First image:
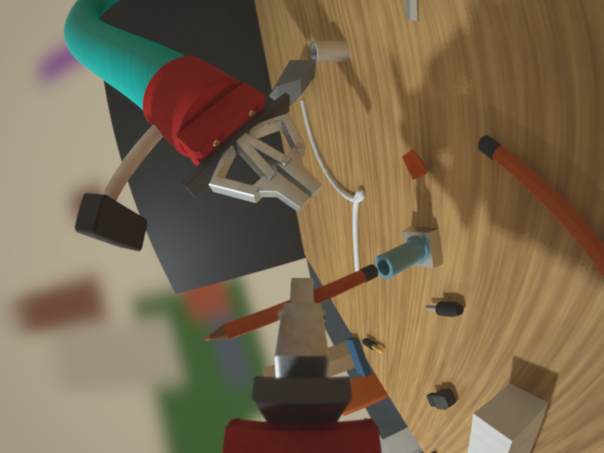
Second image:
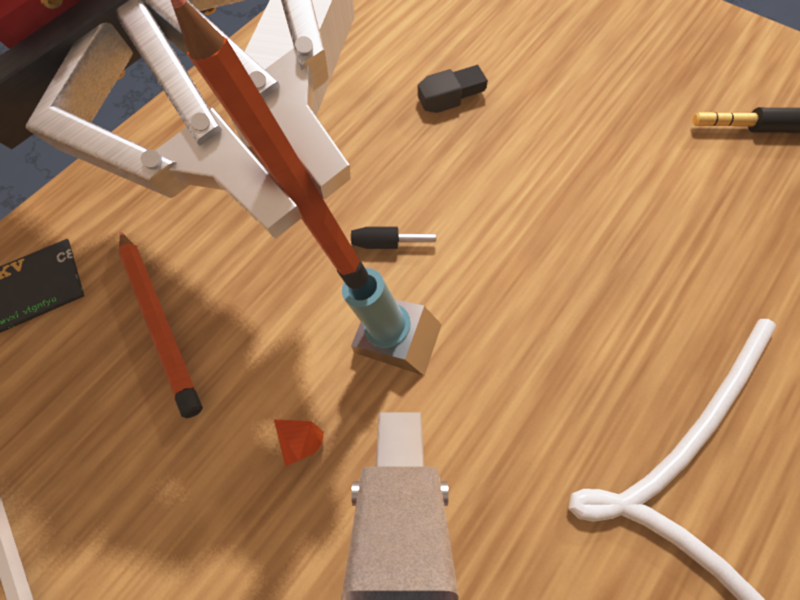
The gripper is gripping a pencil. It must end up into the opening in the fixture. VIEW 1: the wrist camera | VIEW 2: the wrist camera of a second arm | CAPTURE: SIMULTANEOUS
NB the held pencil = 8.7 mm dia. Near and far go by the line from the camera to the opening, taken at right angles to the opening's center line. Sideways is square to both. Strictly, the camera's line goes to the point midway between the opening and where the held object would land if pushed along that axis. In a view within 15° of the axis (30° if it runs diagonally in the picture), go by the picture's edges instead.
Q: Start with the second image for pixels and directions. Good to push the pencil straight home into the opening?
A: Yes. It's lined up and straight, so slide it straight in.
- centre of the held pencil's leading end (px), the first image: (374, 270)
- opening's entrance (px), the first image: (383, 267)
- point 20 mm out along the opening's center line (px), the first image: (358, 279)
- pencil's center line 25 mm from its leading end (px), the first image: (340, 286)
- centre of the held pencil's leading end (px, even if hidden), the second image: (357, 279)
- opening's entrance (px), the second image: (362, 287)
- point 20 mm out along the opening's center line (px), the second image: (343, 257)
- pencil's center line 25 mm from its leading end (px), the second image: (331, 238)
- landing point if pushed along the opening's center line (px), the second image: (363, 288)
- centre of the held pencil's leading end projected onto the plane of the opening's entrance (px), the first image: (382, 266)
